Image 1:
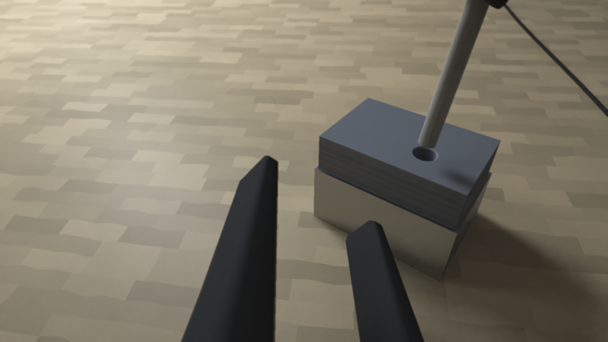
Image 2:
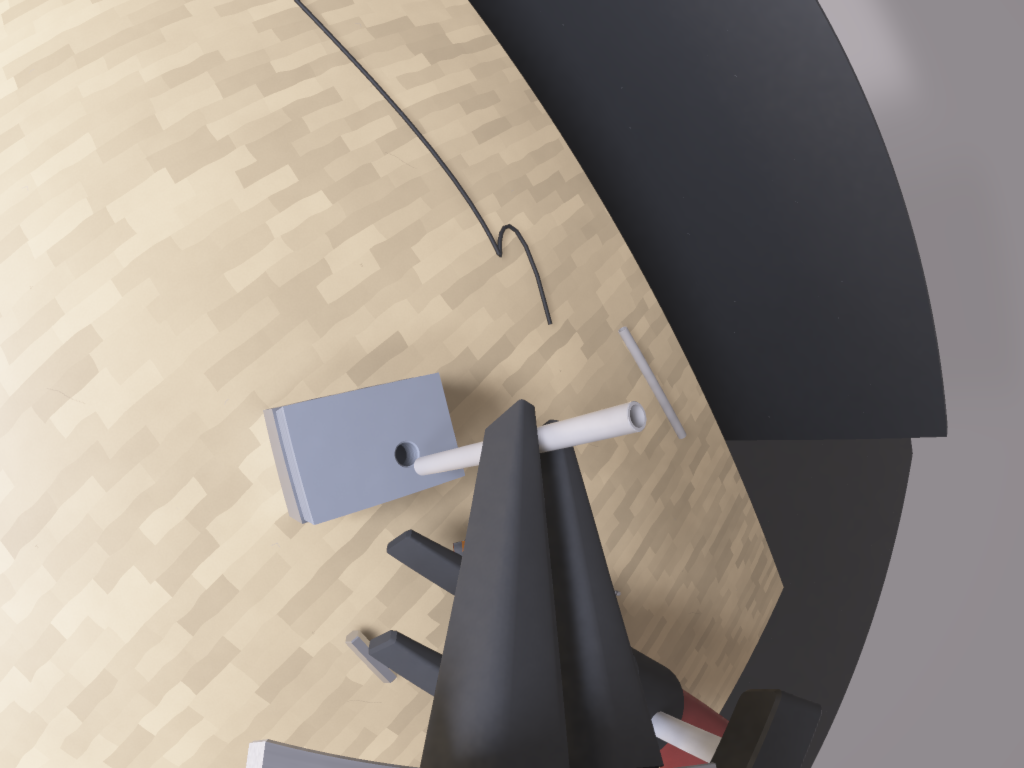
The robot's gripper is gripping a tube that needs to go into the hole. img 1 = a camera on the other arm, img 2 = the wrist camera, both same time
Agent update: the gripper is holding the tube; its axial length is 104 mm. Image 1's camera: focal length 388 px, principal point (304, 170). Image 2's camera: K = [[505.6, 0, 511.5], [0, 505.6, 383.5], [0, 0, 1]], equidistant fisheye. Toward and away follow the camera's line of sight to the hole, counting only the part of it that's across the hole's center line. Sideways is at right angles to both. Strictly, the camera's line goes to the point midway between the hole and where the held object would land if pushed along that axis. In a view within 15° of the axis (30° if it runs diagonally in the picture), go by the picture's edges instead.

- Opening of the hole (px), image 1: (425, 153)
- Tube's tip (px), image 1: (426, 143)
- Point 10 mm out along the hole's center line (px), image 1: (430, 133)
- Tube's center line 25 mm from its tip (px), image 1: (447, 86)
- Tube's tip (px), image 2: (422, 466)
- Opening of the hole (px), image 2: (407, 454)
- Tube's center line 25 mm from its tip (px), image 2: (455, 459)
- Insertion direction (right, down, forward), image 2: [-0.57, 0.15, 0.81]
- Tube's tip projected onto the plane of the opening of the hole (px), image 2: (413, 466)
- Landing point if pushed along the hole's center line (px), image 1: (422, 160)
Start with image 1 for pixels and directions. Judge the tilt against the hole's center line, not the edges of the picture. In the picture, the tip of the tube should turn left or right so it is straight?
right
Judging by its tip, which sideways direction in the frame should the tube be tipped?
Right
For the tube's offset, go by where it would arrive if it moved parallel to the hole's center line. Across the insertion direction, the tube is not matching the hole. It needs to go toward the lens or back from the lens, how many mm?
Back from the lens, 5.5 mm.
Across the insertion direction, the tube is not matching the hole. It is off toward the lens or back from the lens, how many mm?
Toward the lens, 5.5 mm.
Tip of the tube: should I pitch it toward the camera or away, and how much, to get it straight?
Away, 3°
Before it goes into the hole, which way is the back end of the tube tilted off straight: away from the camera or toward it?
The back end is tilted 3° away from the camera.
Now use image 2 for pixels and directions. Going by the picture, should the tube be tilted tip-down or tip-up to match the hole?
tip-up
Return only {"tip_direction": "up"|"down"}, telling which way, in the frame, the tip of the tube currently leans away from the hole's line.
{"tip_direction": "down"}
